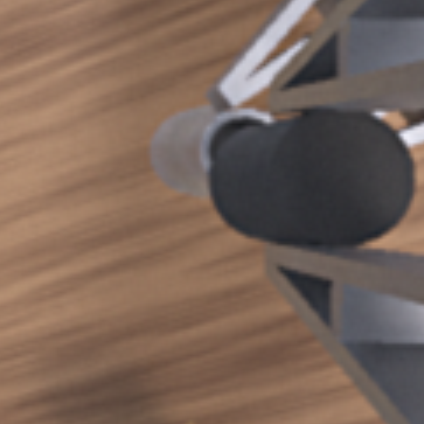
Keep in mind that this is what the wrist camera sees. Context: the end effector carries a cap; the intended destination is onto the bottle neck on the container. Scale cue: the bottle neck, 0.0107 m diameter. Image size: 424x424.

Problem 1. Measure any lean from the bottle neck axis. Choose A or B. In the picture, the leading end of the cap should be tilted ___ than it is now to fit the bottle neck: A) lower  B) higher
B
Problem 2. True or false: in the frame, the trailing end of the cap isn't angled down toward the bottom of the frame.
True
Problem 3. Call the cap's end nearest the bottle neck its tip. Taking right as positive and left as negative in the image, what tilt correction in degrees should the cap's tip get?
9°
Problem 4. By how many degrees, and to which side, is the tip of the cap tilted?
9° to the left
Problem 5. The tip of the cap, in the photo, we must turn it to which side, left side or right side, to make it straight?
right
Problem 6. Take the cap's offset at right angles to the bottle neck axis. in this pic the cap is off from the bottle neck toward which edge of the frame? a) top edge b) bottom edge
b
